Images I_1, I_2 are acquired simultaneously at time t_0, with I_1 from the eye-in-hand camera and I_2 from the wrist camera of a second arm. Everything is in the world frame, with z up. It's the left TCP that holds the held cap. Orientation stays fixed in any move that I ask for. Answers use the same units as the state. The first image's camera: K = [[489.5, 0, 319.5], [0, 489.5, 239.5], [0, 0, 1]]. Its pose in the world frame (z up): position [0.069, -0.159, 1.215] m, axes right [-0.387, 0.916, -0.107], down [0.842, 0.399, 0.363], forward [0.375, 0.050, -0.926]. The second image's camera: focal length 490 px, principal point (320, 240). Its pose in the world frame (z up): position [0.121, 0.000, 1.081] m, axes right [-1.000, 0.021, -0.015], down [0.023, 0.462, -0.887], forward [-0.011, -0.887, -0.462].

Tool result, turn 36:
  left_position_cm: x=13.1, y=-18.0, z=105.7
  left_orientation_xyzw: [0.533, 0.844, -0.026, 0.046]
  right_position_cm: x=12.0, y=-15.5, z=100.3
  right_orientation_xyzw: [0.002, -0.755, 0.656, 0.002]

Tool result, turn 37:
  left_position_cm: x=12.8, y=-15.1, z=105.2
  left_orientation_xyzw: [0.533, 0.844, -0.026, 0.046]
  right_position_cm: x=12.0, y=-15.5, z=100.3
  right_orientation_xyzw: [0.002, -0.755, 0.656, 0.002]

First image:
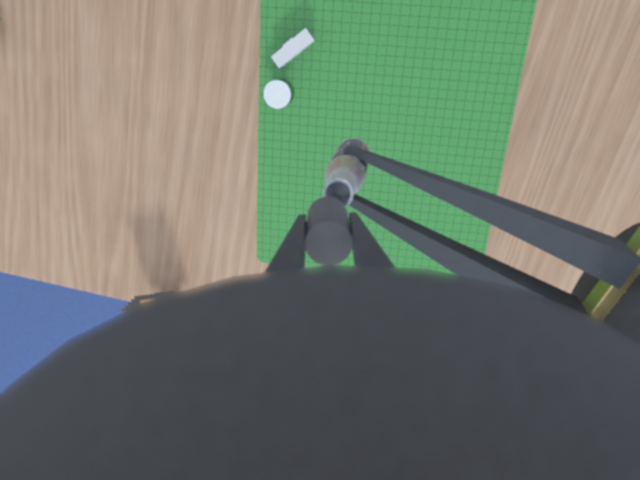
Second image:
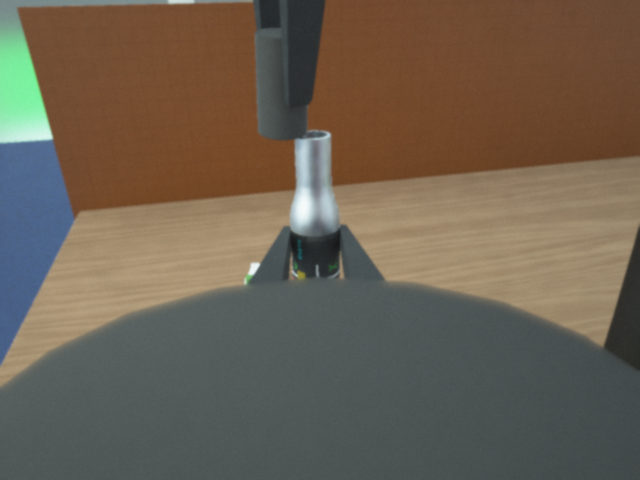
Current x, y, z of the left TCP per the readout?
x=12.8, y=-15.1, z=105.2

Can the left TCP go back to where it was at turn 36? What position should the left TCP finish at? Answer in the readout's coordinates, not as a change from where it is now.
x=13.1, y=-18.0, z=105.7

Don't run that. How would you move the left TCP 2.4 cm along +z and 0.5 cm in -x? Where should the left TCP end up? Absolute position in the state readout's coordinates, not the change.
x=12.3, y=-15.1, z=107.6
